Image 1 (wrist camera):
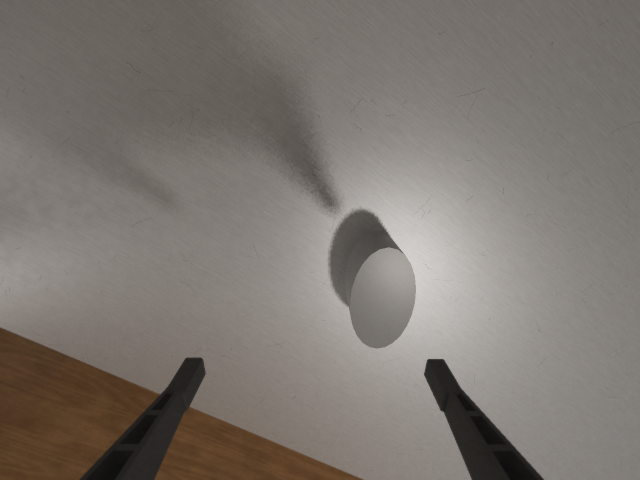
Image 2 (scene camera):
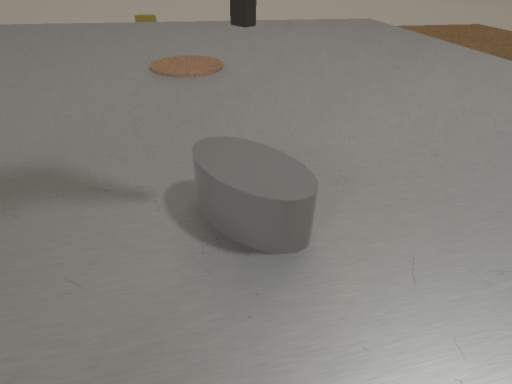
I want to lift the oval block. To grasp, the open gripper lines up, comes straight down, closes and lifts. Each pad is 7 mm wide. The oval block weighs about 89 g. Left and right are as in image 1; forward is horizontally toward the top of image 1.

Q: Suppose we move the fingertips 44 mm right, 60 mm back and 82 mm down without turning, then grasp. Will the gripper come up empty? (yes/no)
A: yes

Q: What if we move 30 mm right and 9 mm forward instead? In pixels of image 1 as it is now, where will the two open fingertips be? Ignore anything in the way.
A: (272, 348) and (497, 349)

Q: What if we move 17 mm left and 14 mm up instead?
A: (146, 395) and (396, 396)

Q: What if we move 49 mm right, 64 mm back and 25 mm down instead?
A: (317, 412) and (471, 412)

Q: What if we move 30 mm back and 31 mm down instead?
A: (235, 361) and (396, 362)

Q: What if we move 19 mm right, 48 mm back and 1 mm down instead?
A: (257, 437) and (447, 438)

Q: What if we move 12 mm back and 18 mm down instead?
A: (223, 353) and (407, 355)

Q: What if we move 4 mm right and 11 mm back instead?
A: (217, 384) and (430, 384)
